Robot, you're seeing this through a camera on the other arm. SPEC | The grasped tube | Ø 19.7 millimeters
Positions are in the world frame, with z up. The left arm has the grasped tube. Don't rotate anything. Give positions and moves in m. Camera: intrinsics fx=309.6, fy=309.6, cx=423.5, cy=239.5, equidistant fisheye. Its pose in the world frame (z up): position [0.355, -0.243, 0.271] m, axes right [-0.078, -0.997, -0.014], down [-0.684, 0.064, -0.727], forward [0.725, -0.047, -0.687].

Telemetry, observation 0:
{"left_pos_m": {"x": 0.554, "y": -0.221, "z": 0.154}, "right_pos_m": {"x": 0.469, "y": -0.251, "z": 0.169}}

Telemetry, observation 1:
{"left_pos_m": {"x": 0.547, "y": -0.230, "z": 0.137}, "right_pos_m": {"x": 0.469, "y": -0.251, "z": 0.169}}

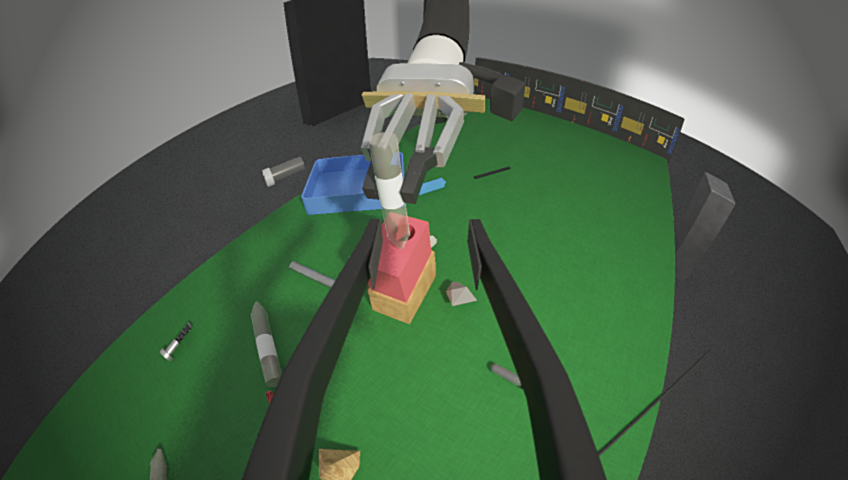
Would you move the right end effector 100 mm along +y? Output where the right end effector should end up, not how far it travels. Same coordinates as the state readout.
{"x": 0.469, "y": -0.151, "z": 0.169}
